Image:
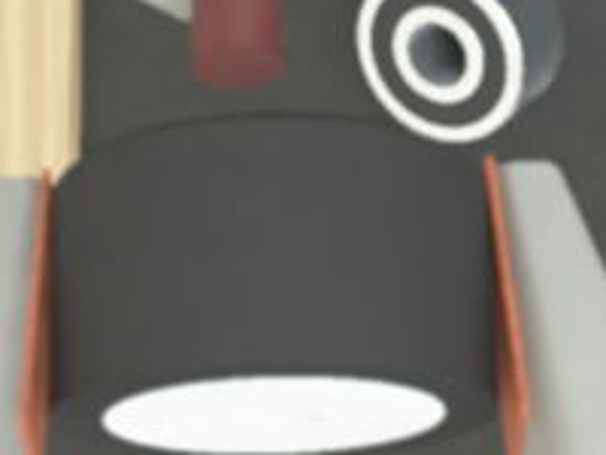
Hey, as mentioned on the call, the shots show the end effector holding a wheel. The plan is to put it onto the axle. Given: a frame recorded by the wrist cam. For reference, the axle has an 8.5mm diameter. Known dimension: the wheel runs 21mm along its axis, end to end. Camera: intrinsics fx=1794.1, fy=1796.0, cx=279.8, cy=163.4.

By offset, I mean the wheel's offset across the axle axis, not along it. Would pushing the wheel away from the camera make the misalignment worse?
Yes

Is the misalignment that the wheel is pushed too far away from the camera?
Yes

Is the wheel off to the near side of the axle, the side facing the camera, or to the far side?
far

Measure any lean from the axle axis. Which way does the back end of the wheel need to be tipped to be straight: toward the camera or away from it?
The back end needs to be tipped toward the camera.

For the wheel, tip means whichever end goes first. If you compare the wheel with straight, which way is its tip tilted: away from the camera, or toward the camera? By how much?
Toward the camera, 5.2 degrees

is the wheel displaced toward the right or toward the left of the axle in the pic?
toward the right

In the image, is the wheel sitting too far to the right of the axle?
Yes
